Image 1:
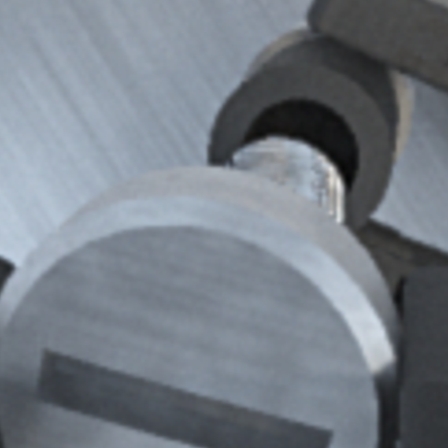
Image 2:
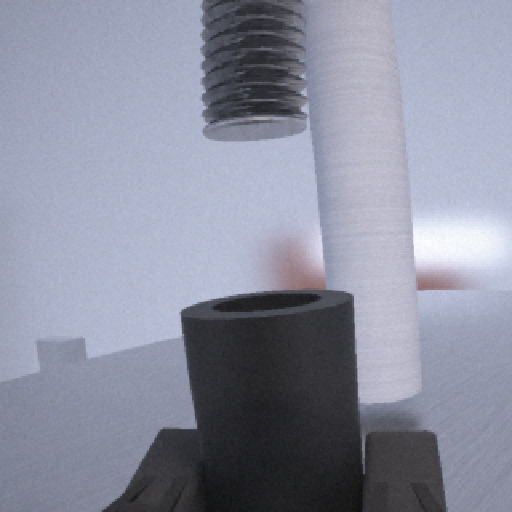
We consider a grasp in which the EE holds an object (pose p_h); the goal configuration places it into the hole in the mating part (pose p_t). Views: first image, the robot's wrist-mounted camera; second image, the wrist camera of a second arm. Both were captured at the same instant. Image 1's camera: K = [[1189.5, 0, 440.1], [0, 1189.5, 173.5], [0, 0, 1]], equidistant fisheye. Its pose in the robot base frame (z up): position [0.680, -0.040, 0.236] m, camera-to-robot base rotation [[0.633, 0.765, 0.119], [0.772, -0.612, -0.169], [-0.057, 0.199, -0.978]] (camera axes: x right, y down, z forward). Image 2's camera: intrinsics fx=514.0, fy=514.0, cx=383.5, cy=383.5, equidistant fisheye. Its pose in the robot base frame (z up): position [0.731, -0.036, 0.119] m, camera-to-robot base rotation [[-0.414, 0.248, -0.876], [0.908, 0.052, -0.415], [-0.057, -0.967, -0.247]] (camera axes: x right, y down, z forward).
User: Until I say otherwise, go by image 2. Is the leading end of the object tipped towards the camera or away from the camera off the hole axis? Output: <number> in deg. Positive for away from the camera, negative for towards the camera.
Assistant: 1
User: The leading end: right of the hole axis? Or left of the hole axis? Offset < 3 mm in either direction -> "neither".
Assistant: neither
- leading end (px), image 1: (279, 201)
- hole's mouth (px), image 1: (299, 157)
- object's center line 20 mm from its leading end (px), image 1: (250, 265)
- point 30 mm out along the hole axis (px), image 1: (261, 231)
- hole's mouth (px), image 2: (266, 301)
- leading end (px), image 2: (255, 133)
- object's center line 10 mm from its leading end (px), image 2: (253, 49)
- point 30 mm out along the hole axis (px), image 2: (254, 43)
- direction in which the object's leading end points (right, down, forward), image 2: [0.03, 0.95, 0.32]
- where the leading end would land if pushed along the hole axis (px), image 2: (265, 302)
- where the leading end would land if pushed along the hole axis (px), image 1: (301, 158)
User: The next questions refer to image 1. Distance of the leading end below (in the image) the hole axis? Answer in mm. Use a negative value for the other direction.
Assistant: 0.1
